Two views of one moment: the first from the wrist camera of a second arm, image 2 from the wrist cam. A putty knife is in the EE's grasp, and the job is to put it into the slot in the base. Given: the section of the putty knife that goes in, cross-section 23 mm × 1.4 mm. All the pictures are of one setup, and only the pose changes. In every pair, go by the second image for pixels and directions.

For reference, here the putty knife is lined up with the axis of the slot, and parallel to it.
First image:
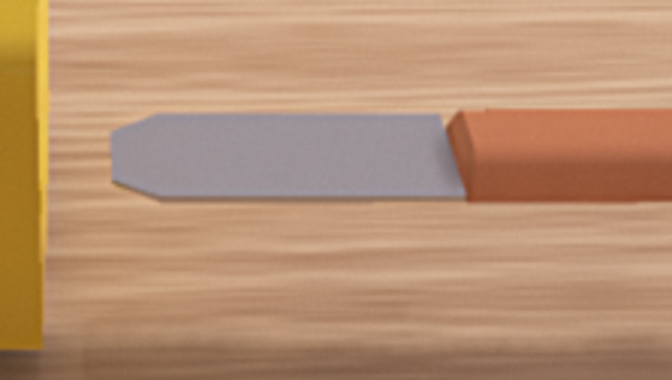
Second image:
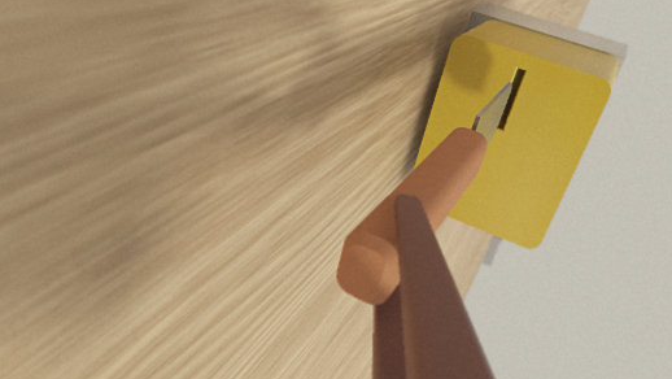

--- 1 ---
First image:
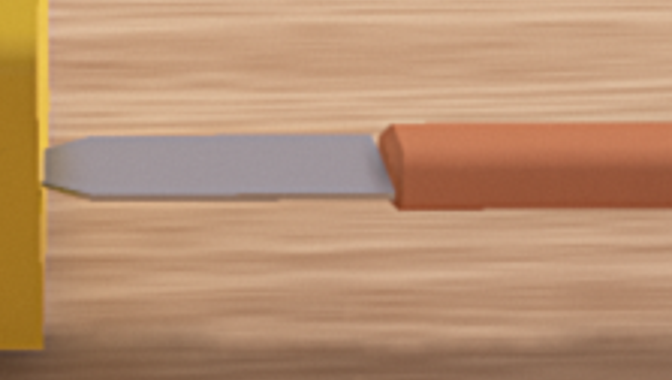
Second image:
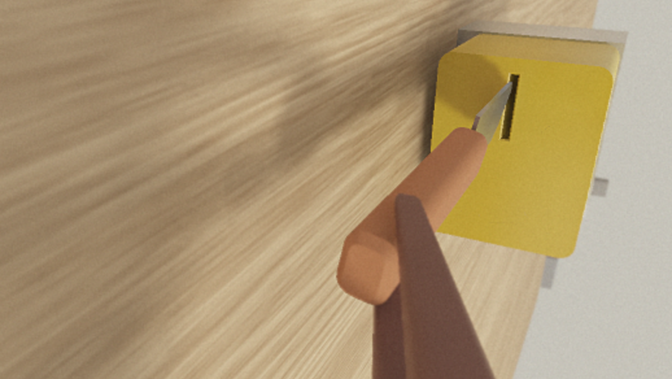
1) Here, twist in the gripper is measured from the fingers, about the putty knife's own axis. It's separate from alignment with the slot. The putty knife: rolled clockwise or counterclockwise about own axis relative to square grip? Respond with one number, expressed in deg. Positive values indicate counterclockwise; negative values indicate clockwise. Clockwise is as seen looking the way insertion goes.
0
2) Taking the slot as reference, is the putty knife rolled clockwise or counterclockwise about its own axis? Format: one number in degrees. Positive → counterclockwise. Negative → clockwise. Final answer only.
-12
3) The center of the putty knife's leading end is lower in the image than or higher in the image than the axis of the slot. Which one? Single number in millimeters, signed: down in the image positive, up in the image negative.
-0.2
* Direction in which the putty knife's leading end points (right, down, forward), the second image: [0.42, -0.42, 0.80]
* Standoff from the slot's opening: 0.1 mm

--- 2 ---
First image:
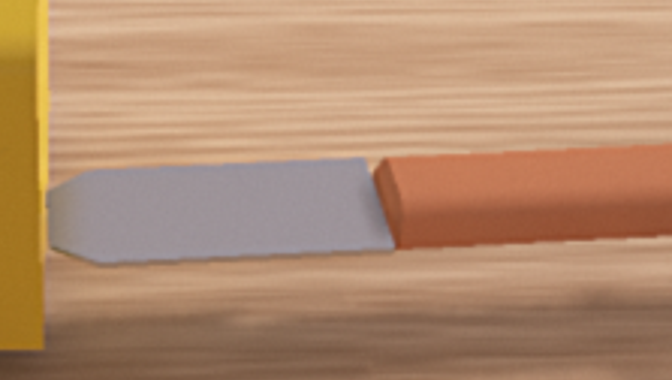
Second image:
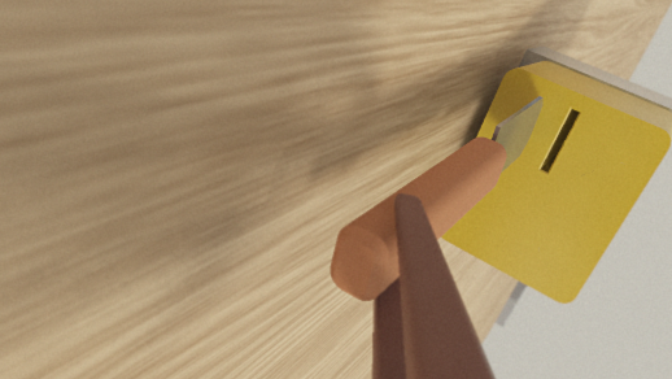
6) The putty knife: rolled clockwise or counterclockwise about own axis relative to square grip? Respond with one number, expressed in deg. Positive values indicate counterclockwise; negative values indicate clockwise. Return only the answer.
0
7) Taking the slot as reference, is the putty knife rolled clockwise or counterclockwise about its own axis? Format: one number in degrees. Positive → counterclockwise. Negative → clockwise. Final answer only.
4
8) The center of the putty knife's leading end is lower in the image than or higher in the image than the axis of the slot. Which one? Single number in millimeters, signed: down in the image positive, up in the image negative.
-6.4
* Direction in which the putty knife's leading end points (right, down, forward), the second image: [0.52, -0.36, 0.78]
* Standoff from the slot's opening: 0.7 mm

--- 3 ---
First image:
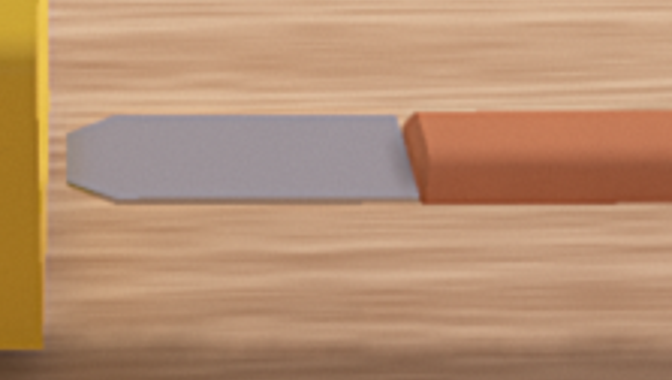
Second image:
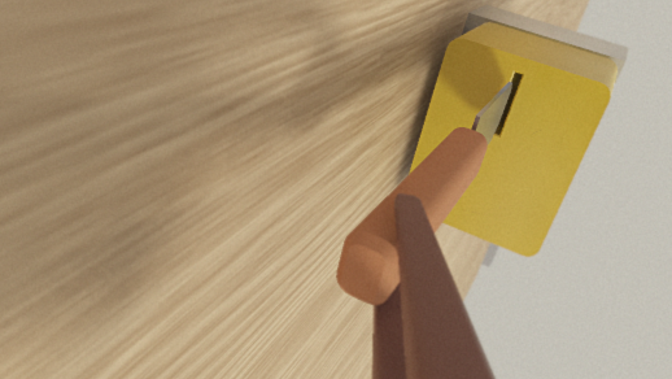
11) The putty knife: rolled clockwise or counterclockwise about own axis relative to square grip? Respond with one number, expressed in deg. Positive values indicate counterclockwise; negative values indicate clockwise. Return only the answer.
0
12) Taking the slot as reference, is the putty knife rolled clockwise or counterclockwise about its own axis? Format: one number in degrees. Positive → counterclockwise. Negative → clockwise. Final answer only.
0
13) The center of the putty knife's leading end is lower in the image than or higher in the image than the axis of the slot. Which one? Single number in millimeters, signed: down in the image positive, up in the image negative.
-0.1
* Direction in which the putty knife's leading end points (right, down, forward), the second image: [0.42, -0.42, 0.80]
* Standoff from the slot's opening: 4.0 mm
